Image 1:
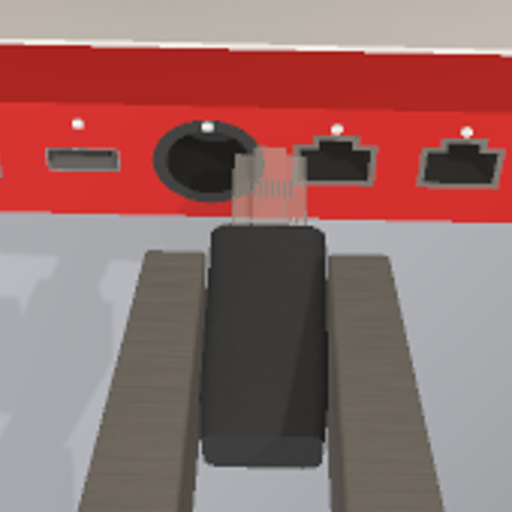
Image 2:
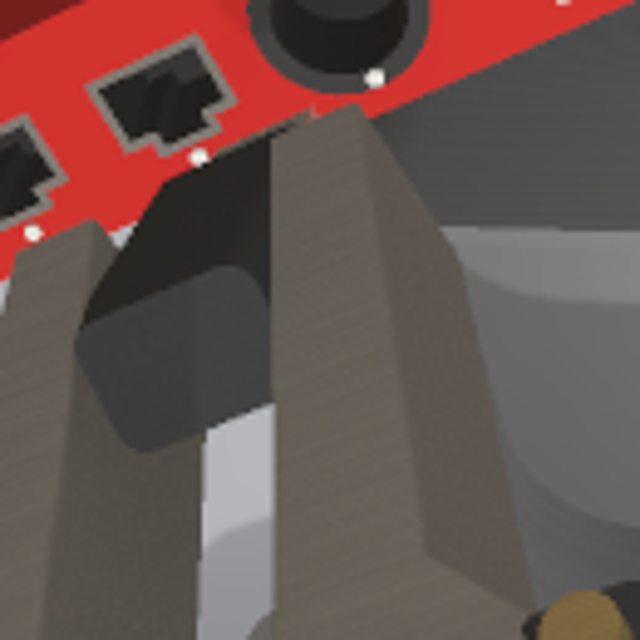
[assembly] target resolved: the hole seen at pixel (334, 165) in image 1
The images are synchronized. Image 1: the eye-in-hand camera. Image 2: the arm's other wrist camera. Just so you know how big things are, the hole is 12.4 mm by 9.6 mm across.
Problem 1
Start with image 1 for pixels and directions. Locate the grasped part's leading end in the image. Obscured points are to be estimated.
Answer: [270, 166]

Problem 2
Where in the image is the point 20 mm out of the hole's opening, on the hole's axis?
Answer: [338, 250]

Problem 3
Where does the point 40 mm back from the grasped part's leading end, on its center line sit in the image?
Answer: [263, 402]

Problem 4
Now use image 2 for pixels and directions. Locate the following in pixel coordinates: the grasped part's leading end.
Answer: [279, 154]

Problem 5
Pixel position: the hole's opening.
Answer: [161, 94]

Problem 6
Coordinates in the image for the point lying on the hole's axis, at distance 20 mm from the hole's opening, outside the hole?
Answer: [134, 188]

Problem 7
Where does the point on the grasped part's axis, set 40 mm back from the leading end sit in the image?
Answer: [203, 321]

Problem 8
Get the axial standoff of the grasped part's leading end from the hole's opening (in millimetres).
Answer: 9.3 mm

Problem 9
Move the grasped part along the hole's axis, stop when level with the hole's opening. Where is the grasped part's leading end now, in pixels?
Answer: [285, 112]

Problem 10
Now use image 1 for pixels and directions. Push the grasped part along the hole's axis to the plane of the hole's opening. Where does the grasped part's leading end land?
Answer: [271, 129]

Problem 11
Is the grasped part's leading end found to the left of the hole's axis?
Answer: yes

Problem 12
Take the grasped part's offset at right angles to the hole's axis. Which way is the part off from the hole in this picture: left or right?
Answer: left

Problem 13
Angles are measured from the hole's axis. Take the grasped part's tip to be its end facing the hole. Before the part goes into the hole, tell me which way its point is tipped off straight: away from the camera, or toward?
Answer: Toward

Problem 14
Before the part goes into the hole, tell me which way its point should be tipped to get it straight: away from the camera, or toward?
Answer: Away

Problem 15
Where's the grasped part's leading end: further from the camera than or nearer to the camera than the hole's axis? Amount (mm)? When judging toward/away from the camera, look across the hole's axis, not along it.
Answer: nearer, 8.7 mm

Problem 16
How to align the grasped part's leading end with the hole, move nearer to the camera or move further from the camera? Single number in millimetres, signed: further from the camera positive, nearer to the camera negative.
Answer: +8.7

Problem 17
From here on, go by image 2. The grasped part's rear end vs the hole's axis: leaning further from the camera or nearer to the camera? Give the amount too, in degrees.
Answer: nearer, 9°

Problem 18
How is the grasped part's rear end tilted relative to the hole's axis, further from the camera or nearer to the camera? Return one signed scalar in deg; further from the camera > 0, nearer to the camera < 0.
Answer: -9
